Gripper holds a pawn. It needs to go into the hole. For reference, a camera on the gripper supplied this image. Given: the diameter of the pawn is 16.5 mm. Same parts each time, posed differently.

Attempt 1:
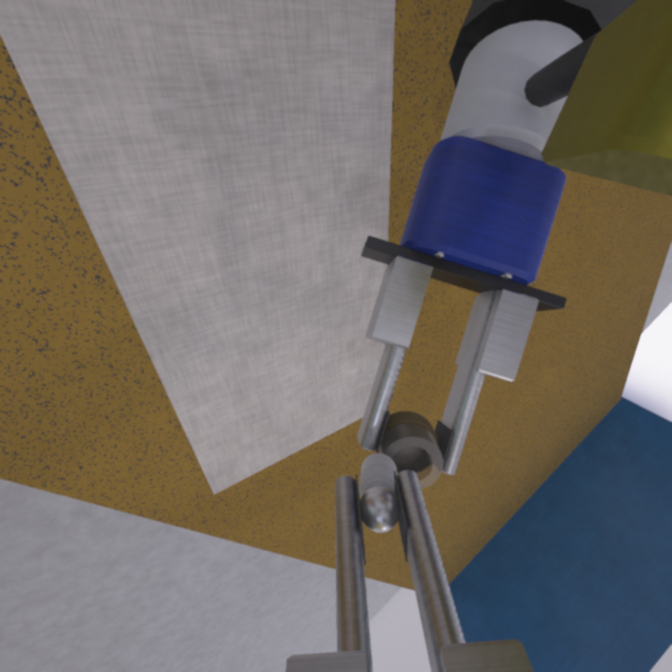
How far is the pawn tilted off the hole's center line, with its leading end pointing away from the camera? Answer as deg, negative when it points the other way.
15
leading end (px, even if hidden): (378, 470)
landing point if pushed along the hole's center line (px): (378, 465)
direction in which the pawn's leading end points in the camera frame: [0.13, 0.01, 0.99]

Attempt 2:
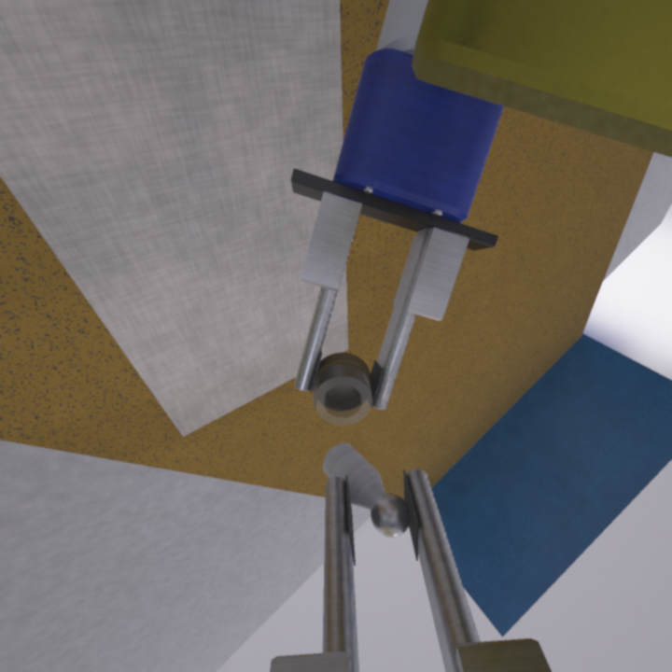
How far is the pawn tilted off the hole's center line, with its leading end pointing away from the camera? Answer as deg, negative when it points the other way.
1
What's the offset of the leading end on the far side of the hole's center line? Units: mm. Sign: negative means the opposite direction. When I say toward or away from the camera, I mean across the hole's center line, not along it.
15
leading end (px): (337, 458)
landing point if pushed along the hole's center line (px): (336, 425)
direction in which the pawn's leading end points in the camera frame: [-0.55, -0.31, 0.77]

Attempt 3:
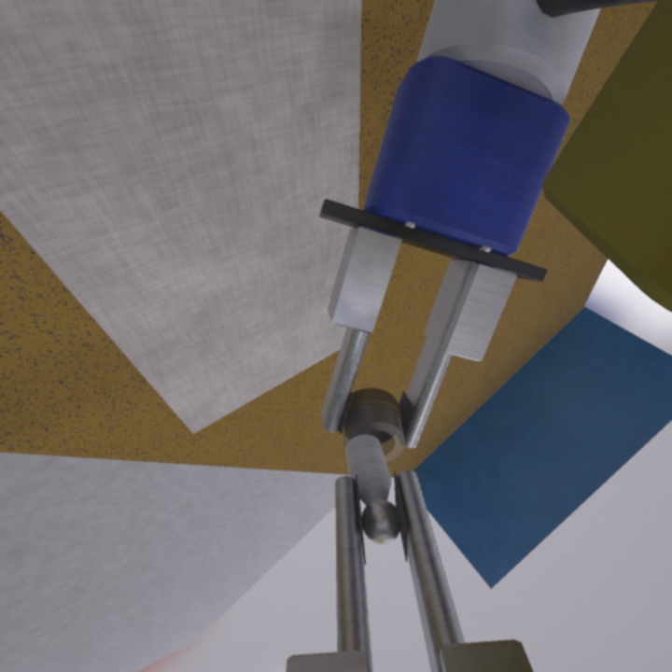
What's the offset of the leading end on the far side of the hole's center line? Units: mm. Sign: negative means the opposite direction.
-5
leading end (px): (362, 446)
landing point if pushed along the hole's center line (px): (361, 439)
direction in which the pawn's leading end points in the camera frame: [-0.13, -0.49, 0.86]

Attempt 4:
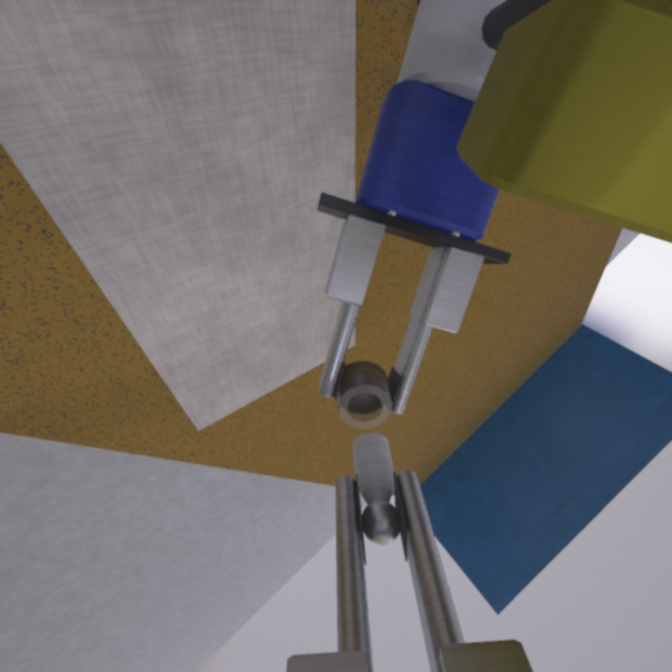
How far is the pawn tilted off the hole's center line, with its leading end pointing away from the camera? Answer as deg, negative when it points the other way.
-7
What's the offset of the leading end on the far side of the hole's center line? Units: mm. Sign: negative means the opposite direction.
-2
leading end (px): (370, 443)
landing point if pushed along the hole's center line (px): (364, 404)
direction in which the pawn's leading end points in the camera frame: [-0.02, -0.54, 0.84]

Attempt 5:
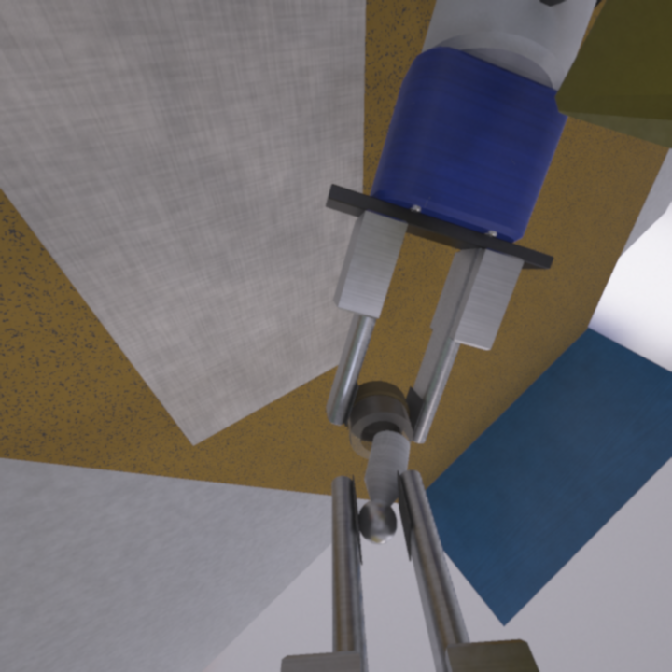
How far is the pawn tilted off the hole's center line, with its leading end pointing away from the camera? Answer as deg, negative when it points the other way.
-9
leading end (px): (391, 441)
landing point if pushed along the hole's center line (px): (390, 437)
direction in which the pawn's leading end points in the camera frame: [0.28, -0.60, 0.75]

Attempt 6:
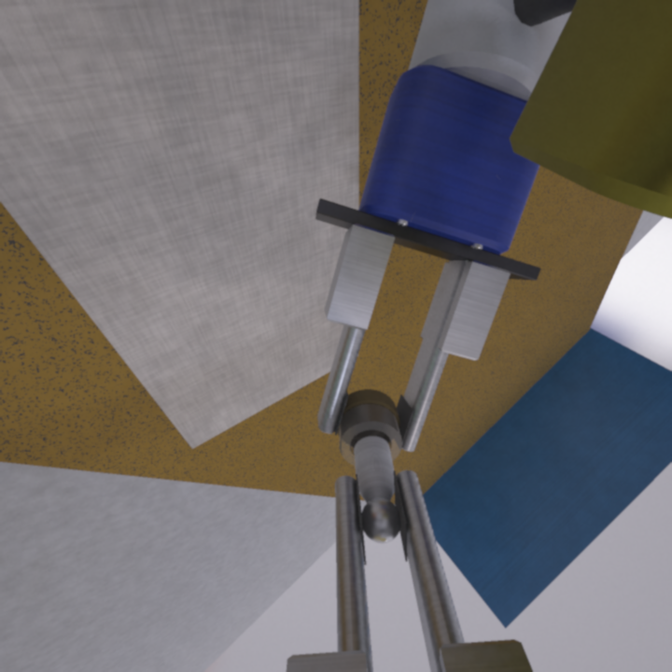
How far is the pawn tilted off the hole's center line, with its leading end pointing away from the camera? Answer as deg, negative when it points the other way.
1
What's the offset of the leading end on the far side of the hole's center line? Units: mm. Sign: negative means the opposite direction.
0
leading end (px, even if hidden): (371, 448)
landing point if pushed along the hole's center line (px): (371, 446)
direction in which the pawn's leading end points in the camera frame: [0.00, -0.43, 0.90]

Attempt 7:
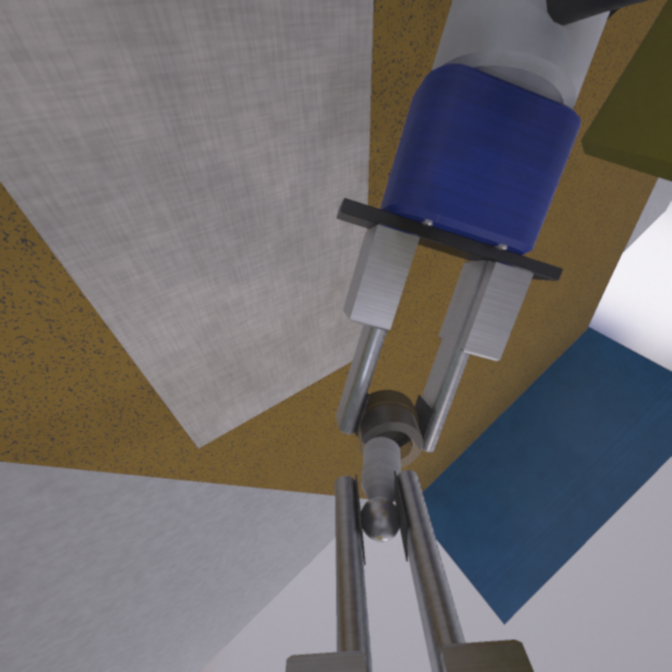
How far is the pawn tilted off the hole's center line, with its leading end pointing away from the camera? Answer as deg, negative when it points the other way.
4
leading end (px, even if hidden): (382, 450)
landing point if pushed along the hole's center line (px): (381, 447)
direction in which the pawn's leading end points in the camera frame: [0.15, -0.40, 0.91]

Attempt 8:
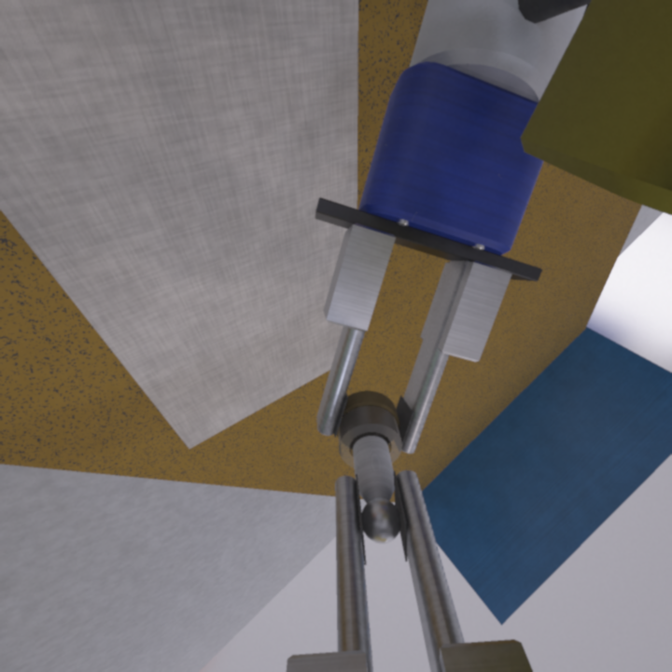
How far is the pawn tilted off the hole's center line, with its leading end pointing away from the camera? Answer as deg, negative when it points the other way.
0
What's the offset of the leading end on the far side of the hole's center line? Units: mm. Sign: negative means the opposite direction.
0
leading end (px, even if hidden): (370, 448)
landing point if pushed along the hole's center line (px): (370, 448)
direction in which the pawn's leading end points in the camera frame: [-0.01, -0.44, 0.90]
